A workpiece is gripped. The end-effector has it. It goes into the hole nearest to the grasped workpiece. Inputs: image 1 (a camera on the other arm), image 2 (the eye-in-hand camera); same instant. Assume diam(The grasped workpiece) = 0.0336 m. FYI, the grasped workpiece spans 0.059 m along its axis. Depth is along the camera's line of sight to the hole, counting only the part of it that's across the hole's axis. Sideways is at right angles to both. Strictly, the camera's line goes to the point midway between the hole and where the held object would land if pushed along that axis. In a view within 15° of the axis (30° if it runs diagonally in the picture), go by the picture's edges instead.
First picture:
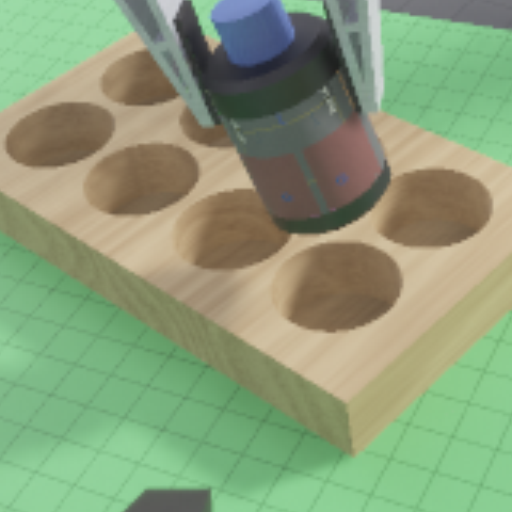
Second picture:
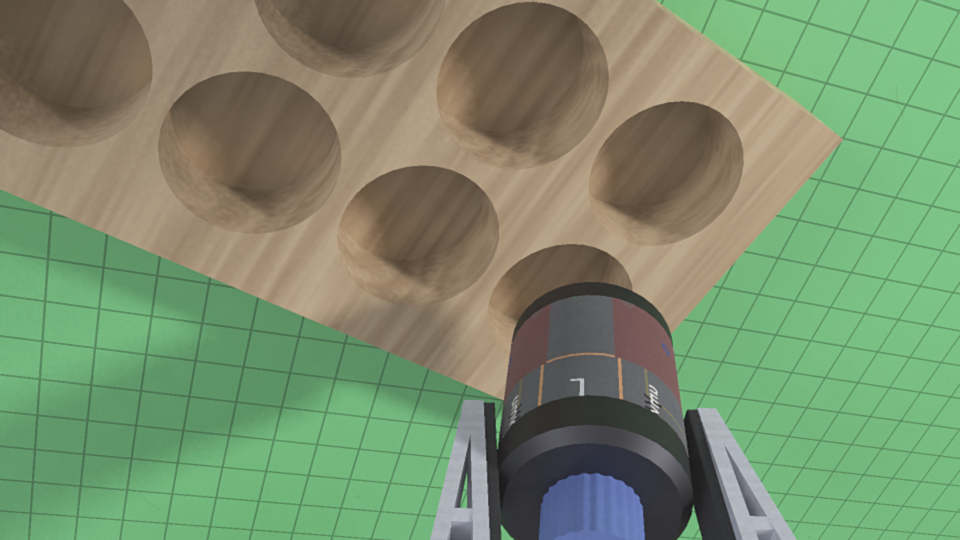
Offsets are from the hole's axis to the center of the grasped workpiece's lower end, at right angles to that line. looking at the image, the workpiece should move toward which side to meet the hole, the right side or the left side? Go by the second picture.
the left side

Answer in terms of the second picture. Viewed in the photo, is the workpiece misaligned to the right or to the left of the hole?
Right

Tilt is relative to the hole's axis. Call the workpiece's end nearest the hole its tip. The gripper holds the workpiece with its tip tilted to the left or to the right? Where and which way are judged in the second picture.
The tip is tilted to the right.

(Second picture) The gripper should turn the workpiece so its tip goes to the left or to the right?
So the tip goes to the left.

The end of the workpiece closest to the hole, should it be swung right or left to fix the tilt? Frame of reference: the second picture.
It should be swung left.

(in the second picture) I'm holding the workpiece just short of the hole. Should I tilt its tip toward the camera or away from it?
Toward the camera.

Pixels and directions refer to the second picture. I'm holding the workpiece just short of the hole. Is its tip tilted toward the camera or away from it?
Away from the camera.

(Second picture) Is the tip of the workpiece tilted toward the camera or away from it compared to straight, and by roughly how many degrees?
Away from the camera, 8°

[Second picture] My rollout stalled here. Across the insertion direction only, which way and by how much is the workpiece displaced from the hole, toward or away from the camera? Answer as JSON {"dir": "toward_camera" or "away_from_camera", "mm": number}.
{"dir": "toward_camera", "mm": 6.8}

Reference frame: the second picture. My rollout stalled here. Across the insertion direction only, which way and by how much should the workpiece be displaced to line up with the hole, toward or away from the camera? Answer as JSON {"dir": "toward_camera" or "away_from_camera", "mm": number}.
{"dir": "away_from_camera", "mm": 6.8}
